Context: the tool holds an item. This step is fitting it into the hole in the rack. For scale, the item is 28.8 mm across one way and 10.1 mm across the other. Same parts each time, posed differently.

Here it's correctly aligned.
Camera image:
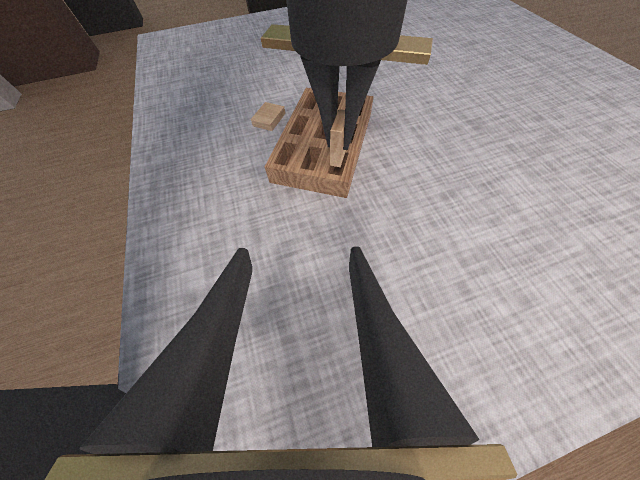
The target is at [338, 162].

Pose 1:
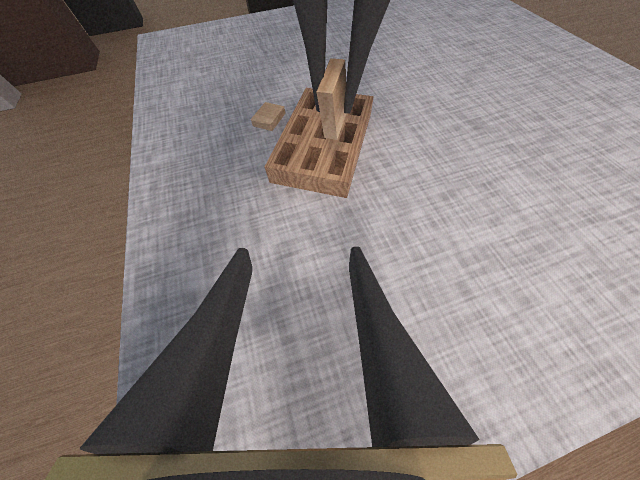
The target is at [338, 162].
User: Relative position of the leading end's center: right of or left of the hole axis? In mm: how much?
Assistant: 3.3 mm left

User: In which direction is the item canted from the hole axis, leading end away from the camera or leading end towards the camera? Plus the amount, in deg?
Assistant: 8.9° away

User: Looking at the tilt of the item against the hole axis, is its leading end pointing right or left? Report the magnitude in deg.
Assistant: 5.6° right

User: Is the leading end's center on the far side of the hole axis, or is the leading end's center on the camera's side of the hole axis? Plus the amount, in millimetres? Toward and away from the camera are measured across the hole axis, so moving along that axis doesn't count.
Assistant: 19.2 mm to the camera's side

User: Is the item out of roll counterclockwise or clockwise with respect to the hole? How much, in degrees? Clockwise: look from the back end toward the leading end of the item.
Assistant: 2.6° clockwise

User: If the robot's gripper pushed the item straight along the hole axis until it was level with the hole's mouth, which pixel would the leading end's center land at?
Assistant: [334, 176]

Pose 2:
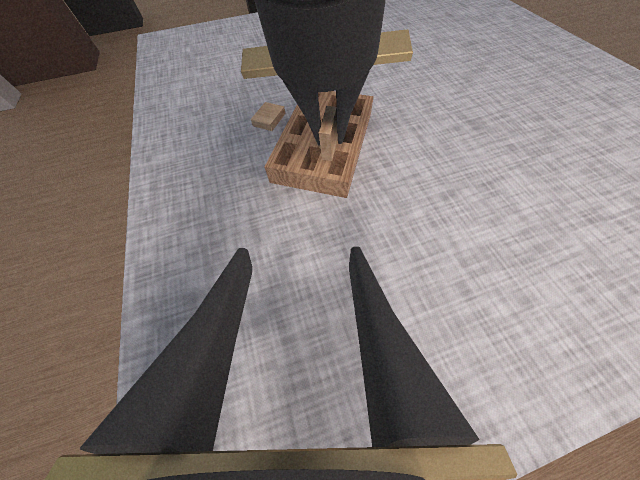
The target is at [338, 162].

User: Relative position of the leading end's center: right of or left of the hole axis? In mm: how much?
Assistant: 8.7 mm left

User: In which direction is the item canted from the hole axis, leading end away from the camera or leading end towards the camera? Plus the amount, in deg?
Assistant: 12.3° away

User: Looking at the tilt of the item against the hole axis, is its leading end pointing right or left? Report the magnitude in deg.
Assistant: 2.5° right

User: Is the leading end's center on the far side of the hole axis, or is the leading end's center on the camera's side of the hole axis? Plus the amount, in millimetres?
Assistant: 12.1 mm to the far side

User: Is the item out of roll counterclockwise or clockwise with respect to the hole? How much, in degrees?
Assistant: 1.4° counterclockwise

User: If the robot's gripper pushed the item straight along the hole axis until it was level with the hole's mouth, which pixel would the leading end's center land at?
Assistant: [330, 154]

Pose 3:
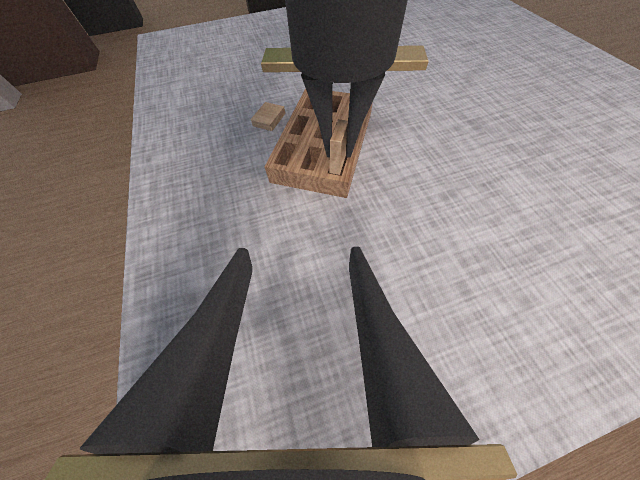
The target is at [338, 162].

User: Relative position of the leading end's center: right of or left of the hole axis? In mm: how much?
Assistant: 0.3 mm left

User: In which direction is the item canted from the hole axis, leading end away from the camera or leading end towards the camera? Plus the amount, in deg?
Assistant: 0.0°

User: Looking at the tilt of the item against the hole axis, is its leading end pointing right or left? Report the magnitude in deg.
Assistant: 0.0°

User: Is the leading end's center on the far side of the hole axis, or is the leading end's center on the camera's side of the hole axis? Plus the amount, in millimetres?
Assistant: 2.0 mm to the camera's side

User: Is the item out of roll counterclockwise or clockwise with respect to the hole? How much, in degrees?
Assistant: 0.0°

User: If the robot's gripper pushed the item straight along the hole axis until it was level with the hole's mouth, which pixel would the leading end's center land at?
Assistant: [338, 164]

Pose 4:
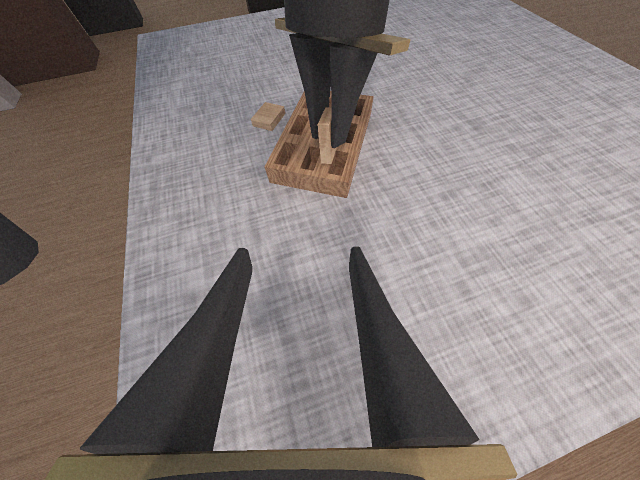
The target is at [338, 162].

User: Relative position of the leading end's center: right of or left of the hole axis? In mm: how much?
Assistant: 9.3 mm left

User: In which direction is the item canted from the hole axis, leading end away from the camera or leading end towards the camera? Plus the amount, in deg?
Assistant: 8.1° towards

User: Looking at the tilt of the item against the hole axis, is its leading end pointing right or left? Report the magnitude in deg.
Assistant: 3.0° right

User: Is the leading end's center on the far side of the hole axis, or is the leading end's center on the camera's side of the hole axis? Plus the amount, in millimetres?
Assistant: 2.2 mm to the far side

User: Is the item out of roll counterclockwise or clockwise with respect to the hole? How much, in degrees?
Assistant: 2.5° counterclockwise

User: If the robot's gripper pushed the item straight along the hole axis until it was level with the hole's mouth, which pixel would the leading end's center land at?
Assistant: [329, 161]

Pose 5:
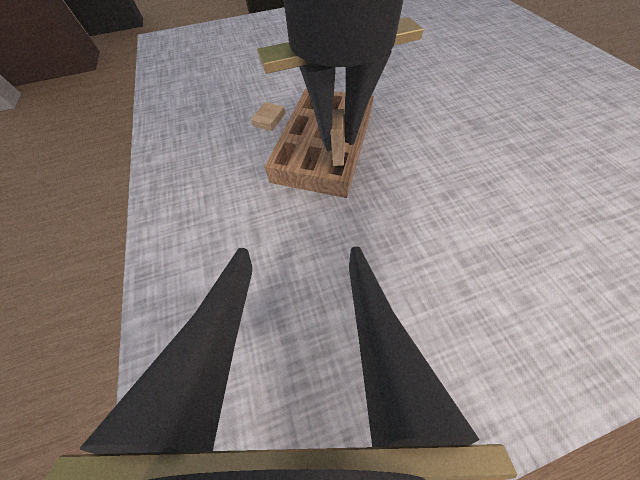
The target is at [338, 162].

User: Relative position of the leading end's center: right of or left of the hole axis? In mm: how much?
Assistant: 0.5 mm right

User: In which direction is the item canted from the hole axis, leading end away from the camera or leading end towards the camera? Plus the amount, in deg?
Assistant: 0.8° towards

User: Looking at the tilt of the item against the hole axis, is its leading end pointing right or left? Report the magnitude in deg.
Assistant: 4.3° right

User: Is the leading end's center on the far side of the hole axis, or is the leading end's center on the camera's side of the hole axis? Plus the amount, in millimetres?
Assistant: 2.3 mm to the far side

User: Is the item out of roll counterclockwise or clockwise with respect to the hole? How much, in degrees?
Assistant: 10.5° counterclockwise

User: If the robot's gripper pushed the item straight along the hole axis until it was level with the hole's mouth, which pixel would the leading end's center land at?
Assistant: [338, 161]
